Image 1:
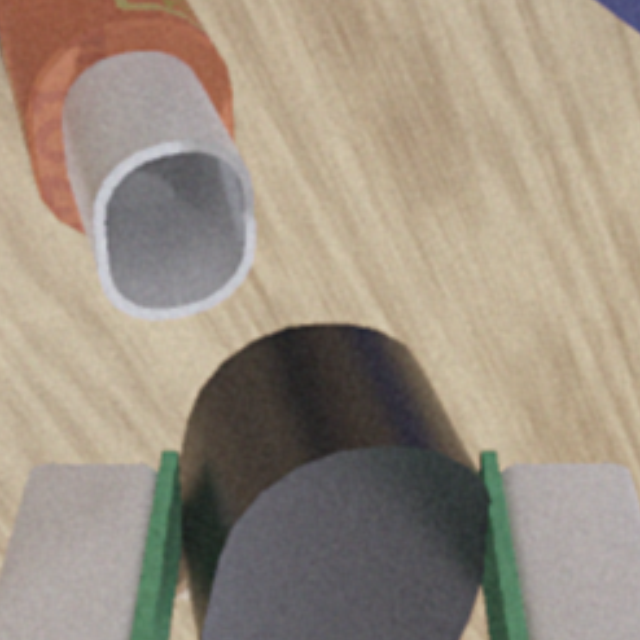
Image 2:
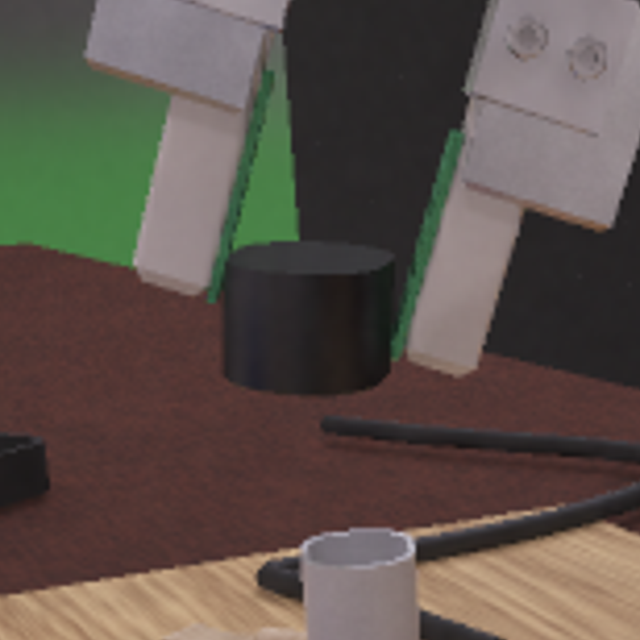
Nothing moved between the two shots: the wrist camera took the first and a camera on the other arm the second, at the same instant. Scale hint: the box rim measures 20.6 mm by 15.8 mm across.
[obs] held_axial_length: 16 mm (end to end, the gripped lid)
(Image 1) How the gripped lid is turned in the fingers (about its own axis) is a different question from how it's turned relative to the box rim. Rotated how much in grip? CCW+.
-13°
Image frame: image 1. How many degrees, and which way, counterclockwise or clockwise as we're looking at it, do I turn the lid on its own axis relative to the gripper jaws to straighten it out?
13 degrees counterclockwise
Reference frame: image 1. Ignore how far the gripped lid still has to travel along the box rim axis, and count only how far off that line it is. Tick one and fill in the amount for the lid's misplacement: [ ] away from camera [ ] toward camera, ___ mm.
Away from camera, 9.9 mm
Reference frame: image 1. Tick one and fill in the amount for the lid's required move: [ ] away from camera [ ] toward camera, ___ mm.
Toward camera, 9.9 mm
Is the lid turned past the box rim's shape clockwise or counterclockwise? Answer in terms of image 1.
clockwise
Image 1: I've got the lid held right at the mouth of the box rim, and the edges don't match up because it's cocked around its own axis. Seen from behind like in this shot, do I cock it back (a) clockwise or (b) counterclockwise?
b
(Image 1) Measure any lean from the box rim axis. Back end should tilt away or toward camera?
away
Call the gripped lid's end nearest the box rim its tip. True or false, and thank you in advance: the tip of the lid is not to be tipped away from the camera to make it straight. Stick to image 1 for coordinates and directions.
True
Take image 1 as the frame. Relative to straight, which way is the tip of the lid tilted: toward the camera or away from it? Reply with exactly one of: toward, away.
away
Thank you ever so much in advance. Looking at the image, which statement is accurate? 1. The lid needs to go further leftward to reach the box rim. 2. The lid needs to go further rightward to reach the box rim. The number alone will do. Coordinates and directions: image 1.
1
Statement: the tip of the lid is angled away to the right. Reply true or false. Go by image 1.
true
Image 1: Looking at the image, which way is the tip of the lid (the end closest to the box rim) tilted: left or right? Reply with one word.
right
